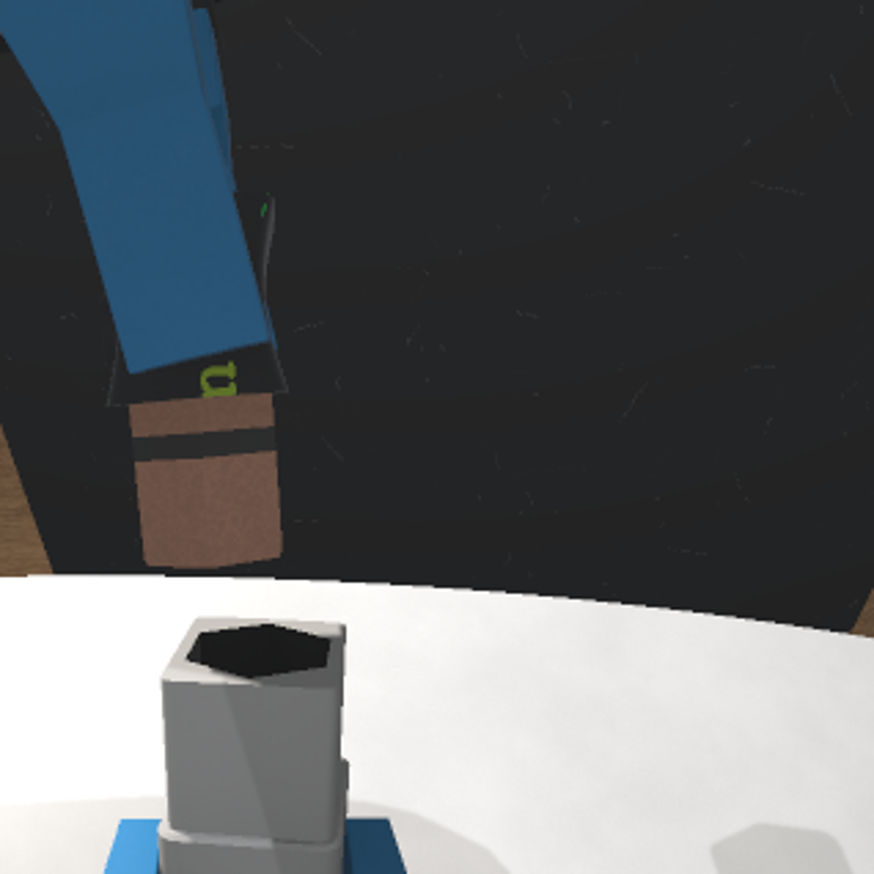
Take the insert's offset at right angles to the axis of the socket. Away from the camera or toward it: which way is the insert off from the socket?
away
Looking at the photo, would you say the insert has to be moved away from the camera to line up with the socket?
No
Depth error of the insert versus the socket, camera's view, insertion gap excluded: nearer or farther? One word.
farther
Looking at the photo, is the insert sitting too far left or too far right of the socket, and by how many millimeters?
Too far left, 5.6 mm
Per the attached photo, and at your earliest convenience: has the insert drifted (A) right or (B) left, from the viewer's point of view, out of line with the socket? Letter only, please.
B
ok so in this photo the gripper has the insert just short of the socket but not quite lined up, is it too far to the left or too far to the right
too far to the left
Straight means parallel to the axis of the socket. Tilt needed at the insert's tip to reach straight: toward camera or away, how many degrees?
Away, 5°
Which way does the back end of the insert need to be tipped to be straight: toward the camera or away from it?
The back end needs to be tipped toward the camera.
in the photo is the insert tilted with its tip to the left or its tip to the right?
right
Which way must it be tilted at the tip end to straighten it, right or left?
left
